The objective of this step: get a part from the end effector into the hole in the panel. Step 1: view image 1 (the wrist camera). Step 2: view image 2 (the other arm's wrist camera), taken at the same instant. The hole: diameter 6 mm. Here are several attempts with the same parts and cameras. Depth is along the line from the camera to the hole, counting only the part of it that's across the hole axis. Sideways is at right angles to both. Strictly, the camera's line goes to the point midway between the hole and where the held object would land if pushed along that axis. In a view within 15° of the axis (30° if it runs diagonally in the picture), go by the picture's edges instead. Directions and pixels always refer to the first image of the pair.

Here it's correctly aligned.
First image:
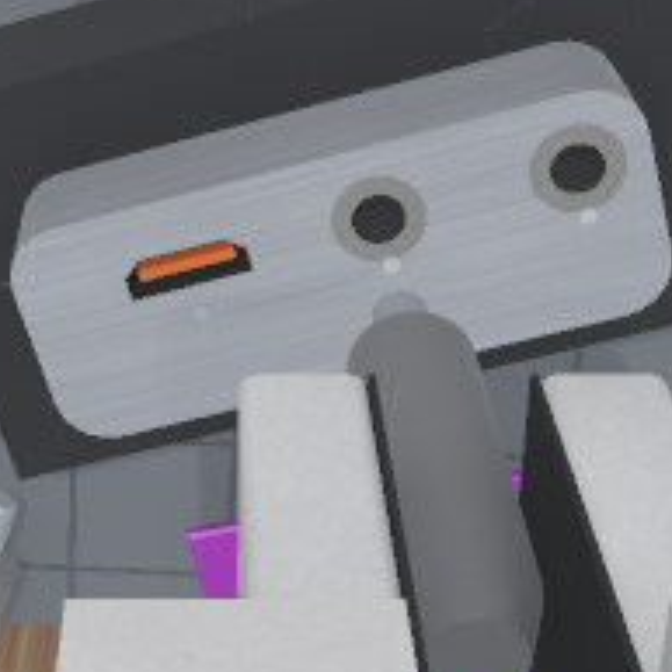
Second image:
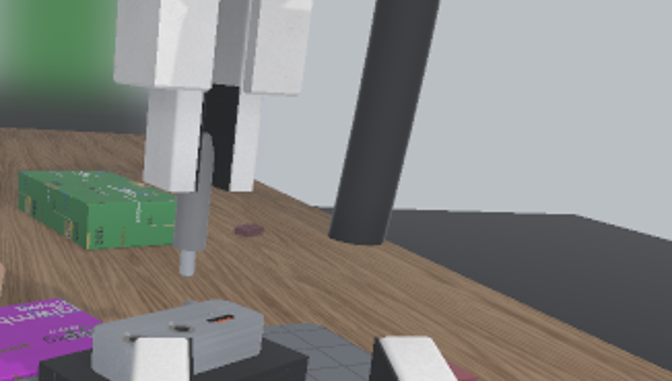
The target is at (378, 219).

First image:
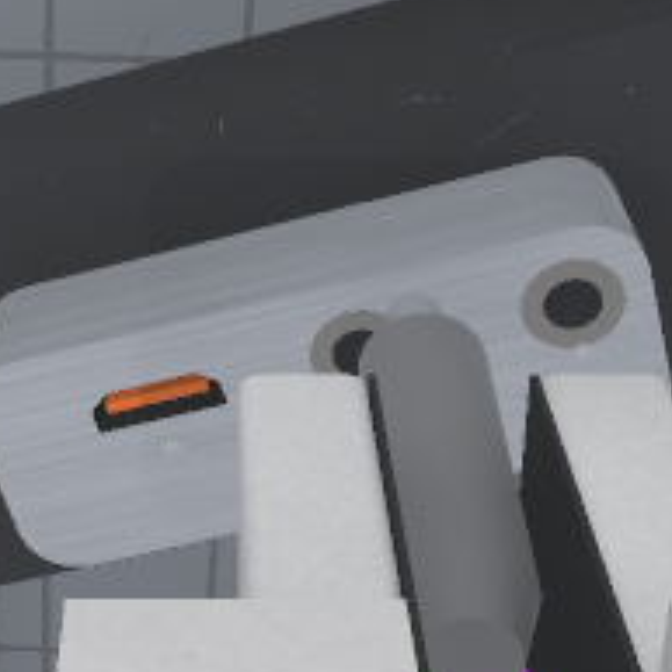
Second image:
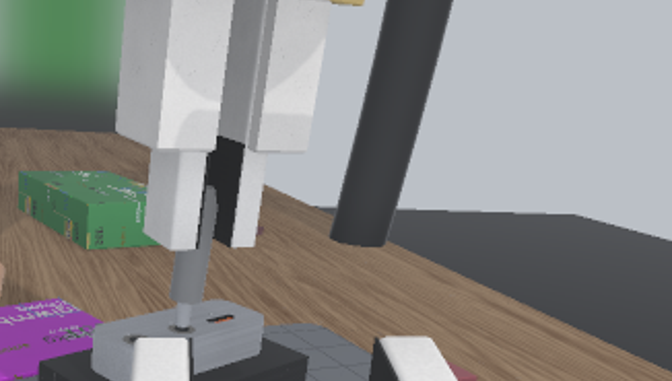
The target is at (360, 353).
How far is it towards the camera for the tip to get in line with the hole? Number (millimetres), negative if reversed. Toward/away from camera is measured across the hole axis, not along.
-6.5
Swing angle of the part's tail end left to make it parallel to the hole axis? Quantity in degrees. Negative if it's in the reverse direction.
-1.5
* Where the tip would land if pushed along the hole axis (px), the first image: (409, 291)

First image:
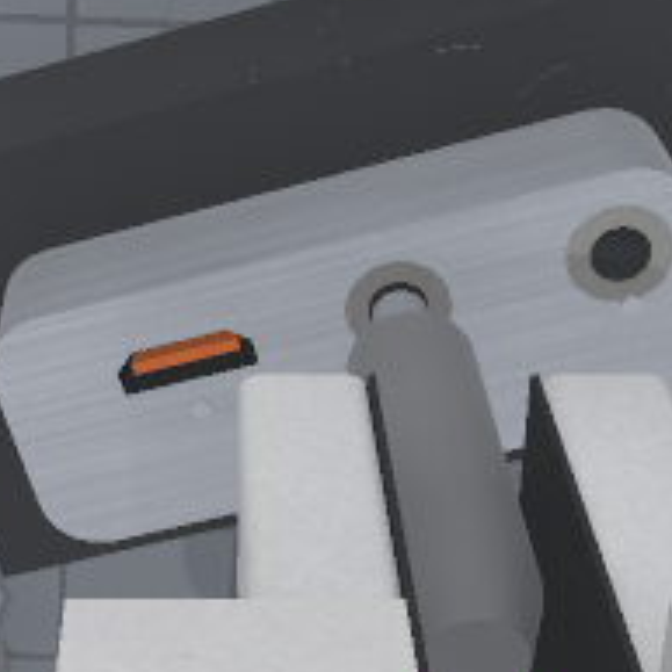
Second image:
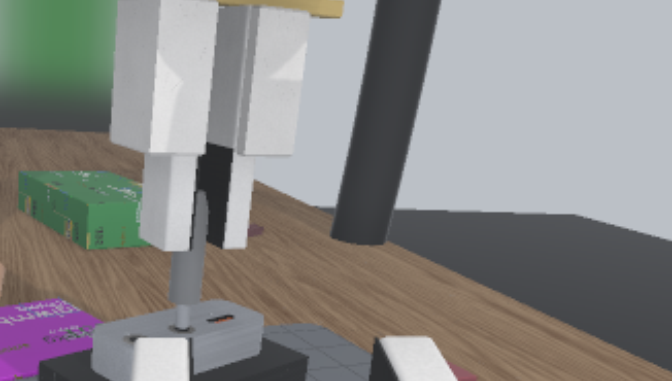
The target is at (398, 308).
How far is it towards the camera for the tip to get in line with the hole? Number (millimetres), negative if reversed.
0.1
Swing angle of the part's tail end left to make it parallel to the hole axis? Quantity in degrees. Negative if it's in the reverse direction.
0.0
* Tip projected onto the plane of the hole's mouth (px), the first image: (398, 309)

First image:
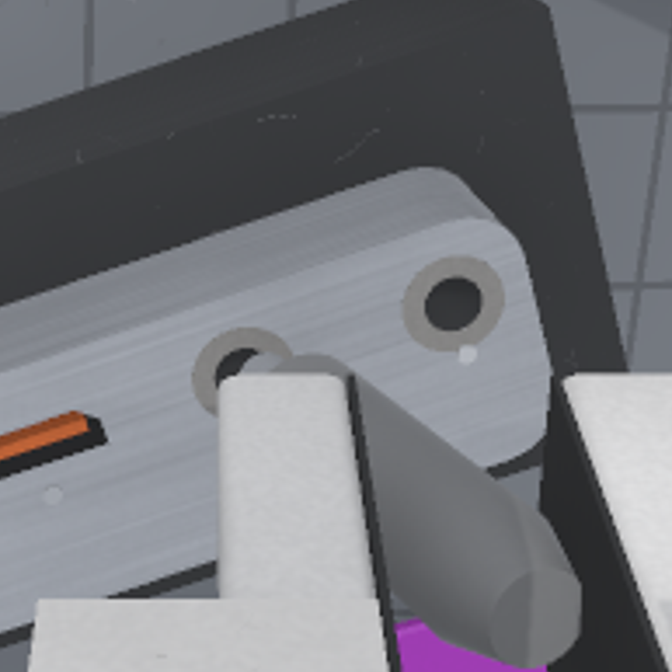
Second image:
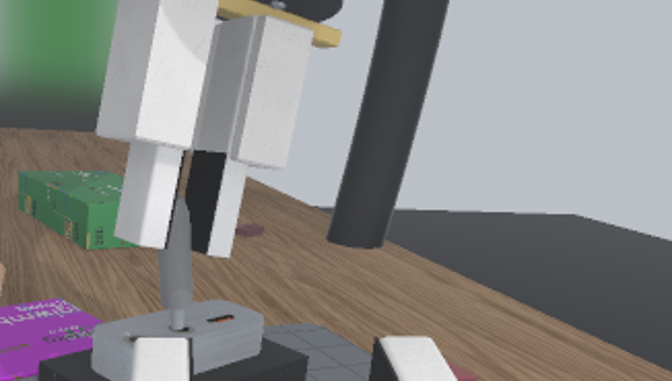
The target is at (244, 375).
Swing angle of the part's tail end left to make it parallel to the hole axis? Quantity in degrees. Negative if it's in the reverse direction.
12.0
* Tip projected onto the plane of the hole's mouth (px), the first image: (259, 373)

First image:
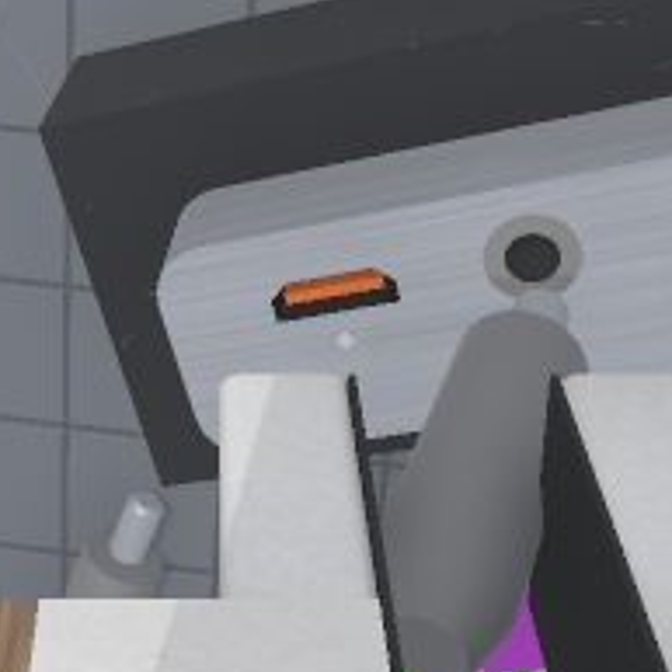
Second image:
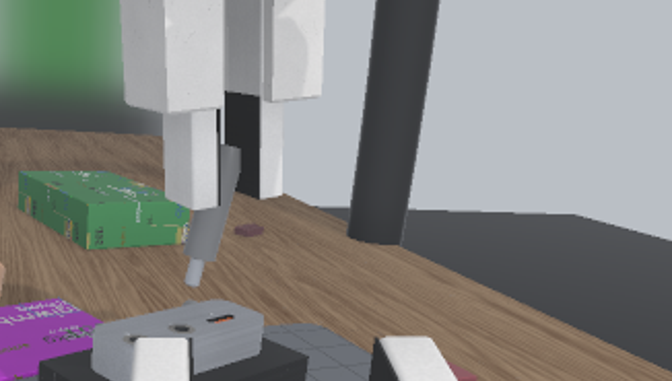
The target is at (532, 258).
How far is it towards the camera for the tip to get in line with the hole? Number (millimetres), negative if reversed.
-3.9
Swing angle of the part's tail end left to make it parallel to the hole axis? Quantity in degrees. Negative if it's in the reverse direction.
-12.3
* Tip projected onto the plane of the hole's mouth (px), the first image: (535, 225)

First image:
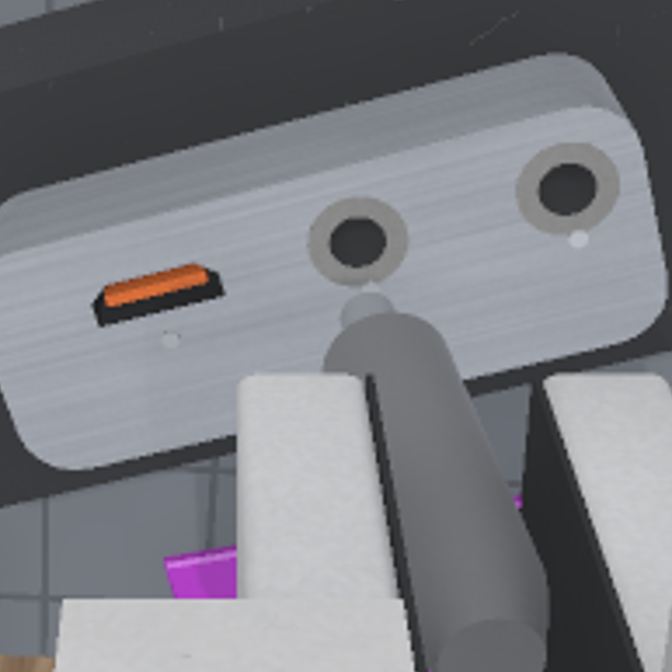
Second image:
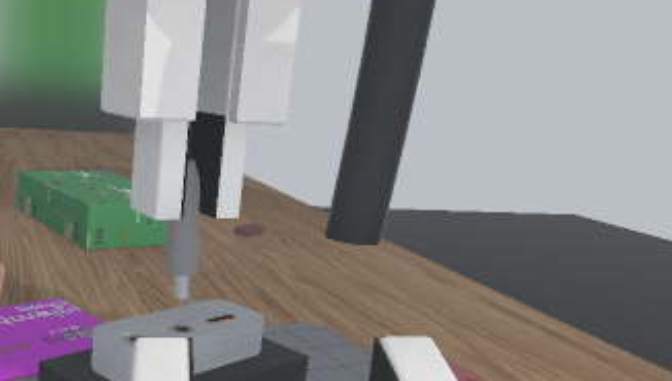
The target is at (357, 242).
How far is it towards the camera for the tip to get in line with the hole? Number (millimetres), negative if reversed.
2.1
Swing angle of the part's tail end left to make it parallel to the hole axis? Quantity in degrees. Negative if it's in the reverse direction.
4.7
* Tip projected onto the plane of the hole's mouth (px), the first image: (356, 260)
